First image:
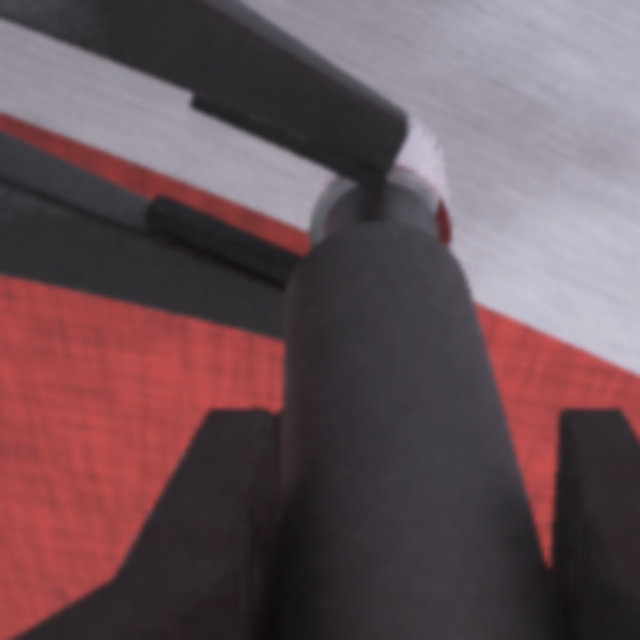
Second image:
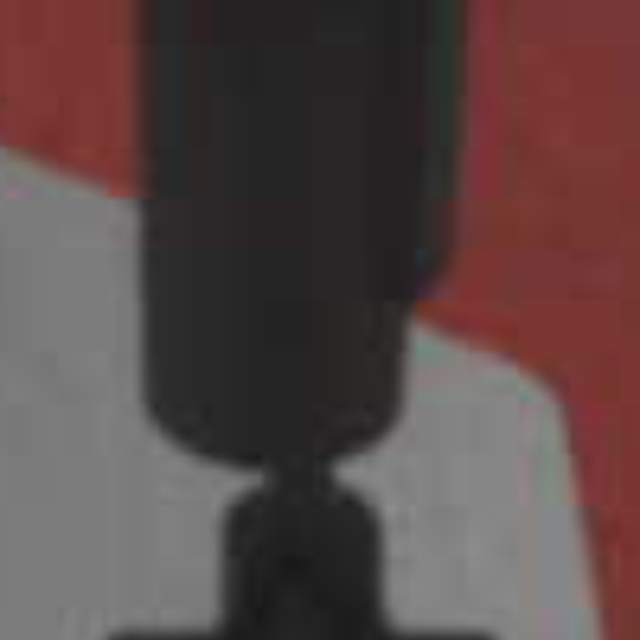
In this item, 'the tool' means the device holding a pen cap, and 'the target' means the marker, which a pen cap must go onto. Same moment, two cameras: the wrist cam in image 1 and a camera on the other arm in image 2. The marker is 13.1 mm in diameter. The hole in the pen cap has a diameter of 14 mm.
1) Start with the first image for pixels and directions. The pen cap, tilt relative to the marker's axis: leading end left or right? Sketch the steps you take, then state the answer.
Leading end at [378, 307]
30 mm back along its center line: [401, 493]
If it were straight, that would be at [375, 469]
The difference has a component of 27.2 px right
At about 13.98 px/mm, that's 27.2 / 13.98 = 1.9 mm
Its tail end leans asin(1.9 / 30) = 4° that way, so its leading end points left
Answer: Left

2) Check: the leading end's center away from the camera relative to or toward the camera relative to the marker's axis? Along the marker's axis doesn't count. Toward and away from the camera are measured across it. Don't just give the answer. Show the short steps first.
The first image: leading end at [378, 307], marker at [379, 305]
The second image: leading end at [273, 397], marker at [300, 443]
Let g be the gap along the axis, d the offset away from the first image's camera, and s the offset to the right in the first image
s ≈ -0.1 mm
In the first image it looks 0.1 mm out along the axis: 0.38 g + 0.92 d = 0.1
In the second image it looks 3.1 mm out along the axis: 0.75 g + 0.26 d + 0.61 s = 3.1
Solving: g = 4.9 mm, d = -1.9 mm
Answer: Toward

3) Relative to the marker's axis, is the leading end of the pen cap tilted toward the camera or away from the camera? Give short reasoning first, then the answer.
If it were straight, the pen cap would be seen about 22° from end-on
It's seen about 26° from end-on
Its tail end leans 26 - 22 = 4° away from the camera, so its leading end points toward the camera
Answer: Toward

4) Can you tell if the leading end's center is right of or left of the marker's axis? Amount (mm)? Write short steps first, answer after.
Leading end at [378, 307], marker at [379, 305]
Gap along the axis ≈ 4.9 mm
Pushed straight on, it lands at [378, 287]
Its miss has a component of 0.6 px left
Scale that way ≈ 10.29 px/mm
Offset = 0.6 / 10.29 = 0.1 mm
Answer: Left, 0.1 mm
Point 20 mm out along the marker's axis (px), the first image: [377, 398]
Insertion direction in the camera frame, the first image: [-0.03, -0.54, 0.84]
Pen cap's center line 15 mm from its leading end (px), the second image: [277, 199]
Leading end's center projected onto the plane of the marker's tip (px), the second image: [275, 451]

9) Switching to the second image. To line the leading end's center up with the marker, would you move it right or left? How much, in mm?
Right, 1.7 mm
